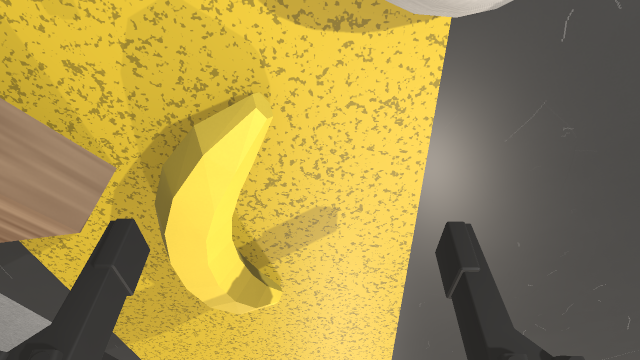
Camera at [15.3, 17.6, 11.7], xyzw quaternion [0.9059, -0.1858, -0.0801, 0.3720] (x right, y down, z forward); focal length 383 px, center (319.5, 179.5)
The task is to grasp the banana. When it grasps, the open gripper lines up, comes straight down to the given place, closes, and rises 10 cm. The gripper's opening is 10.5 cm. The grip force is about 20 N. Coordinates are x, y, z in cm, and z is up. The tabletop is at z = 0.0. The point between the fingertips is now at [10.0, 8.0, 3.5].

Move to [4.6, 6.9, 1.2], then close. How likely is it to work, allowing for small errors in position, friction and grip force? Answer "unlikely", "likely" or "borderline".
borderline

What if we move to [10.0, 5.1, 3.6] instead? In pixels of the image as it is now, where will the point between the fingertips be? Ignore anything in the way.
[322, 277]

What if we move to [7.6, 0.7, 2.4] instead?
[314, 308]

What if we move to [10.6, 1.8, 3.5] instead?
[364, 308]

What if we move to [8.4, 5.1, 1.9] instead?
[290, 251]

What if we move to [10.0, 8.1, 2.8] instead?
[290, 217]

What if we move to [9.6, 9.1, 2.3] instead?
[272, 193]
